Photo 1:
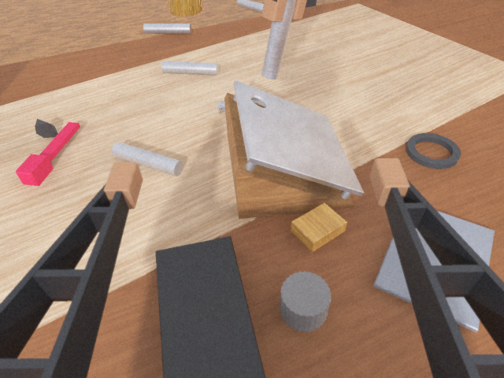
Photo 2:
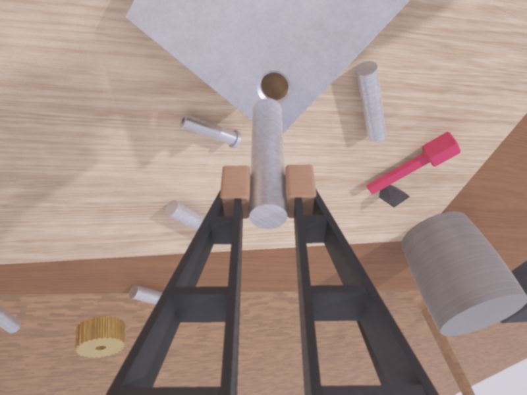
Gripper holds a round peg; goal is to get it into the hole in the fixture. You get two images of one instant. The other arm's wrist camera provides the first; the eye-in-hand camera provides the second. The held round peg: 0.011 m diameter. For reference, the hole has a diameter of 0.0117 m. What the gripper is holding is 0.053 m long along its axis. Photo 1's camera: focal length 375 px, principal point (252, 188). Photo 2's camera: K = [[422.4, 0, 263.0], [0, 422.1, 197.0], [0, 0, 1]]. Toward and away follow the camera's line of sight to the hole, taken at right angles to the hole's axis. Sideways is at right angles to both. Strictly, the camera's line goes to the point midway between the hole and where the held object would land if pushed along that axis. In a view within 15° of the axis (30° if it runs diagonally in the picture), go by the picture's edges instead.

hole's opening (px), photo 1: (259, 101)
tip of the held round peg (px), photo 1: (269, 75)
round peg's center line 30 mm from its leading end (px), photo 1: (280, 27)
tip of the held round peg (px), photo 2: (266, 110)
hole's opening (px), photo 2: (273, 87)
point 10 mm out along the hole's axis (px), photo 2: (270, 95)
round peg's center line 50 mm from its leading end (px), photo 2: (268, 209)
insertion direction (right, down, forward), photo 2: [0.16, -0.54, 0.83]
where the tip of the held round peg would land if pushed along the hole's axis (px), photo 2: (273, 94)
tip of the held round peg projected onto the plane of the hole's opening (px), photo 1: (256, 98)
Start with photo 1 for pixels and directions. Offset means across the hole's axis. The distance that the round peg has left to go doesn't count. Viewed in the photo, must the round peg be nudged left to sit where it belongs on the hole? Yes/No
No
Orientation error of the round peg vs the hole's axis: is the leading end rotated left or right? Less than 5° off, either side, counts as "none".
right
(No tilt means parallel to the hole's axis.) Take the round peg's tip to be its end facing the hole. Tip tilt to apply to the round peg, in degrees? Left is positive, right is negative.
+16.1°
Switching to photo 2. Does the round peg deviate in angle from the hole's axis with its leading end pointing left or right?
left
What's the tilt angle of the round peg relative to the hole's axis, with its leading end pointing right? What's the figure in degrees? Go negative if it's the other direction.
-13.4
